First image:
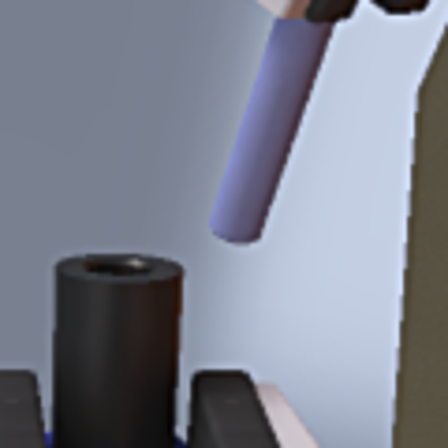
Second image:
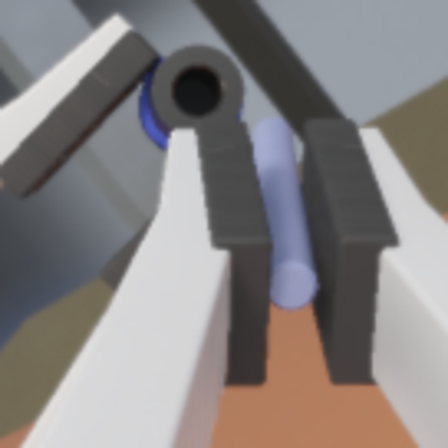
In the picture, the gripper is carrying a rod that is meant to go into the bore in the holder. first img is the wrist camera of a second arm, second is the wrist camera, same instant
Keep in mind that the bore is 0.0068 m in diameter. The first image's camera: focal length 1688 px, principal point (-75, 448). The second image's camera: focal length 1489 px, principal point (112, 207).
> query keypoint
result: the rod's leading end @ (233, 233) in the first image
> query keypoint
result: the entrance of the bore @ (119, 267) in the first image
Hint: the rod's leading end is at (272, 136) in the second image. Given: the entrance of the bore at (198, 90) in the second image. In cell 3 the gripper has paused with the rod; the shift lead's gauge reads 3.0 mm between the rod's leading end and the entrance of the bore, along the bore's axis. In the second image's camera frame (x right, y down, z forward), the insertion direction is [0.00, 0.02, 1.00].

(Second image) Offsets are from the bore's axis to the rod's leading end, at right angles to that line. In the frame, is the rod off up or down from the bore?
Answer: down

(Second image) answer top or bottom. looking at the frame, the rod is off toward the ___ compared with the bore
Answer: bottom

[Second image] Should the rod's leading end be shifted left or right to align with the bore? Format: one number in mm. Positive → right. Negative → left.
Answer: -10.2

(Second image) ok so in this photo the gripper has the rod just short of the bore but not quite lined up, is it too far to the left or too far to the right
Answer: too far to the right
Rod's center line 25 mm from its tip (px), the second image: (279, 192)
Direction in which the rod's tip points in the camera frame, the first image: [-0.19, 0.79, 0.58]
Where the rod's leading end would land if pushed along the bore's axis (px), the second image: (270, 137)
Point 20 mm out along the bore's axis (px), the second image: (207, 76)
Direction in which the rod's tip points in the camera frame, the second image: [0.07, -0.33, 0.94]
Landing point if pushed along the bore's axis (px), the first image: (231, 262)

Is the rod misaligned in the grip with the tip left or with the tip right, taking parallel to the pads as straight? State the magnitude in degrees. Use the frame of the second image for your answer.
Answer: 4 degrees right
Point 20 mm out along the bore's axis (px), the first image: (126, 67)
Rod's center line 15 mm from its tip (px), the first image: (278, 100)

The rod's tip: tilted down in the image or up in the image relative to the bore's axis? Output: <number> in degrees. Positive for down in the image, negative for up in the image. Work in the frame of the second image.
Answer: -20

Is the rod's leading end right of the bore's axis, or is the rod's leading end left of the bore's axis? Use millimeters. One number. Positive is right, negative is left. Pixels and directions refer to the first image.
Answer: 11.4

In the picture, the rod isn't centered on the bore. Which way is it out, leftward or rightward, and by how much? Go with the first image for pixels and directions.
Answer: Rightward, 11.4 mm
